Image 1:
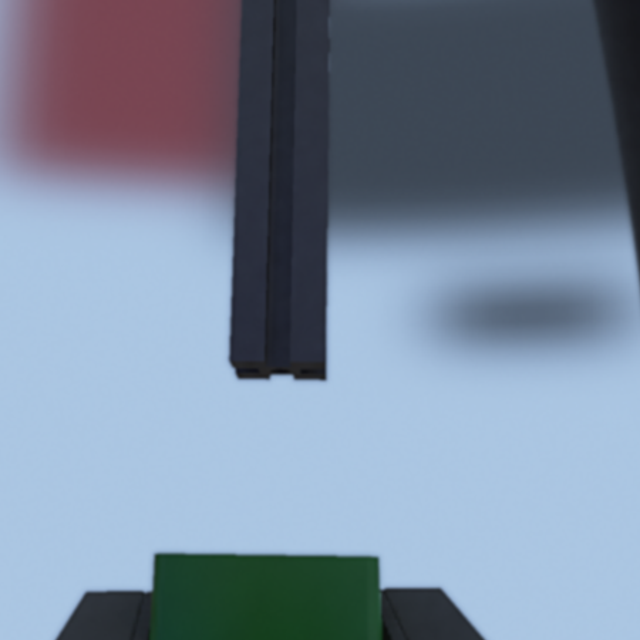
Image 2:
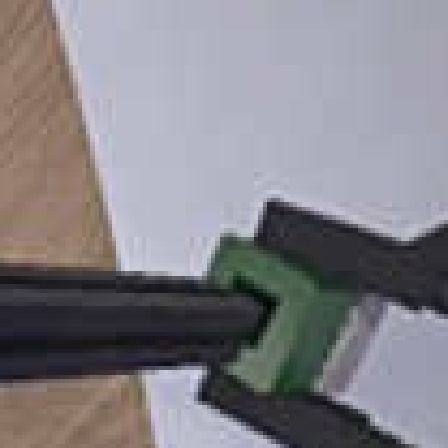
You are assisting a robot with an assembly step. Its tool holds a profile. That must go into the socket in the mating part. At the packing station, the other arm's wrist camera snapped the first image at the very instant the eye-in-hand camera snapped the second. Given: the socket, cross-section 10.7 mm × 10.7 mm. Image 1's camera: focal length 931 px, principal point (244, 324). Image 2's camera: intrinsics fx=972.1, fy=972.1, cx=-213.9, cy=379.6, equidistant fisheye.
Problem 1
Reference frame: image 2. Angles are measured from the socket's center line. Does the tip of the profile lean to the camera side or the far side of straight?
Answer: It leans to the far side, by 4°.
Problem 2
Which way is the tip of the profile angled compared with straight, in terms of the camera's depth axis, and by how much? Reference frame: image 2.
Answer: Away from the camera, 4°
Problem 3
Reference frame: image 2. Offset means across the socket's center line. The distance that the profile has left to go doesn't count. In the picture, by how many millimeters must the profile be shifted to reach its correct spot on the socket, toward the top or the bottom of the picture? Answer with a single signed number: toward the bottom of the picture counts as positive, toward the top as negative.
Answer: -2 mm
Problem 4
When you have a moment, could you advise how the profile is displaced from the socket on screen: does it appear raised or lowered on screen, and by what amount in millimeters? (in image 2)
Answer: Lowered, 2 mm
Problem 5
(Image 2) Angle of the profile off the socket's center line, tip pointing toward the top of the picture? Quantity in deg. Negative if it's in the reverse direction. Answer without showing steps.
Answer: 1
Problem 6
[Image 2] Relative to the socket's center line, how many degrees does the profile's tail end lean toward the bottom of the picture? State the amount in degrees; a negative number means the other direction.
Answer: 1
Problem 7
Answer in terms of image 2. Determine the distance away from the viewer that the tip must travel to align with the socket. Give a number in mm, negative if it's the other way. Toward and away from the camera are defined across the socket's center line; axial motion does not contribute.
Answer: 7
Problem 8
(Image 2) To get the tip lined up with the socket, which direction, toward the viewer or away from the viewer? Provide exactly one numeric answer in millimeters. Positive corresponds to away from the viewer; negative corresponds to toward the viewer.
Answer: 7
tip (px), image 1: (279, 371)
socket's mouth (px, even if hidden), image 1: (269, 563)
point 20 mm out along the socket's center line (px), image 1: (270, 383)
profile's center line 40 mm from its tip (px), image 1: (287, 38)
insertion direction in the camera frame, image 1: [-0.02, 0.95, -0.32]
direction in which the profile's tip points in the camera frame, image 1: [-0.03, 0.97, -0.25]
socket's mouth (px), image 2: (245, 311)
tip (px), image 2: (226, 321)
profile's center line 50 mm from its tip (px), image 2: (54, 321)
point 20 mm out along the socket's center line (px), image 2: (191, 307)
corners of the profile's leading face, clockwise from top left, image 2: (216, 278), (264, 309), (236, 364), (189, 332)
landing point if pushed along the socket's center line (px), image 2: (277, 324)
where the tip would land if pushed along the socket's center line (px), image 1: (278, 558)
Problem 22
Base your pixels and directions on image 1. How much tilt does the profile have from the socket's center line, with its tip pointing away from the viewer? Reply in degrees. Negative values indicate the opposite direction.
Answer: 4
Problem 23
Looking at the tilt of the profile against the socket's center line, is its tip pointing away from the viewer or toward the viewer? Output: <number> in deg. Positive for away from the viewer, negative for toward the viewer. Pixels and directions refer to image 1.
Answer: 4
